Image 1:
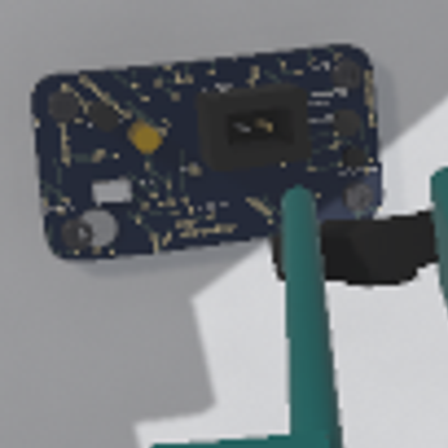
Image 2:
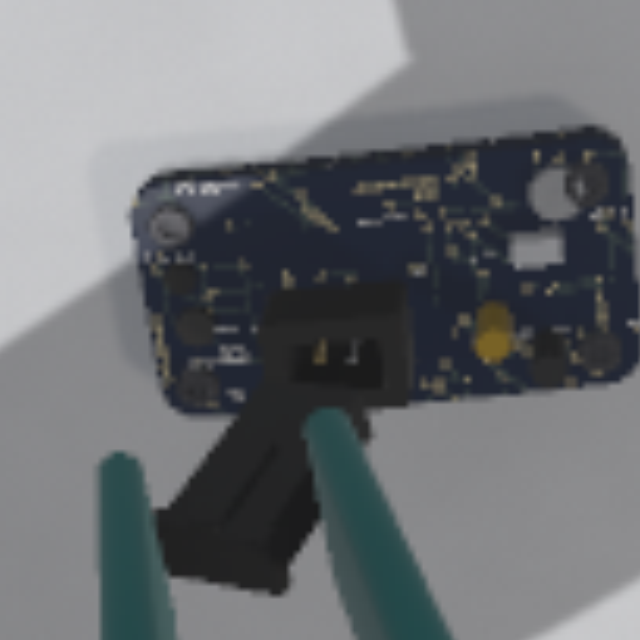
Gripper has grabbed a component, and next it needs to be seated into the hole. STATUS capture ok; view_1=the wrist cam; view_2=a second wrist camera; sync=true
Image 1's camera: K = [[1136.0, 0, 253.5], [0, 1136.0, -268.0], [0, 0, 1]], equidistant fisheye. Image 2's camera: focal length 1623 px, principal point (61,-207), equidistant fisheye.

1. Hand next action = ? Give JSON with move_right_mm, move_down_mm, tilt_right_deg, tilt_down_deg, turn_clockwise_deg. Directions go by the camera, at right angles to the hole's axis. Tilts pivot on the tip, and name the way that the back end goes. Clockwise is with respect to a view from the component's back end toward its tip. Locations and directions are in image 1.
{"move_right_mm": 2.1, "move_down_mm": -13.4, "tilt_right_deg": -19, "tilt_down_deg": 12, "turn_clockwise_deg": 3}
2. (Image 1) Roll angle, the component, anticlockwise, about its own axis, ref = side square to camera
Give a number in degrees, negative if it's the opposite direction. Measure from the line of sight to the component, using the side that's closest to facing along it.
13.9
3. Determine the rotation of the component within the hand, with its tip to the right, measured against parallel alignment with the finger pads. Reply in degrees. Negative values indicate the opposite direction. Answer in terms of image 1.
-36.2
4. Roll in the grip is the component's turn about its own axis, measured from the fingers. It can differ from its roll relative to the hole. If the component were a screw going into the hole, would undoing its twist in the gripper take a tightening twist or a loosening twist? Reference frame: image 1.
It would take a tightening twist of 6.6 degrees.
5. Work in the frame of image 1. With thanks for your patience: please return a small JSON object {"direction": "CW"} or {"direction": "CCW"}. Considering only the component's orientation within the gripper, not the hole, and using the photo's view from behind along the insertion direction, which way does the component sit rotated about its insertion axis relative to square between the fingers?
{"direction": "CCW"}
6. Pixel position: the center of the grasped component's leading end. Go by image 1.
(303,250)
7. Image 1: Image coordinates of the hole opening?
(260,130)
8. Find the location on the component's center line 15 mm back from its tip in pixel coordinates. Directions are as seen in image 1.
(367,248)
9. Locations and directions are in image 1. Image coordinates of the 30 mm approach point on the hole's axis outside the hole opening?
(311,158)
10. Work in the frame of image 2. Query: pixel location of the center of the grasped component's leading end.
(318,406)
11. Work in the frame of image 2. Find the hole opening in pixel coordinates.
(334,367)
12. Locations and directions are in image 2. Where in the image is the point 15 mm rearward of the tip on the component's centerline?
(250,505)
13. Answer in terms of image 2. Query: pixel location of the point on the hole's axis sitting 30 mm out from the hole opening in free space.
(304,499)
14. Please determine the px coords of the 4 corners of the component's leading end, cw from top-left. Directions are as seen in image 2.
(261,376), (362,386), (375,437), (276,425)
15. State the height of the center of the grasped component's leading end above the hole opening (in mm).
33.1 mm
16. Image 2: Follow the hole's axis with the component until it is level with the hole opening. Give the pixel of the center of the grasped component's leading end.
(348,269)
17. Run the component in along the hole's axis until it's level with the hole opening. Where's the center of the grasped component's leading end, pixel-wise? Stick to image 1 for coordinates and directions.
(248,205)
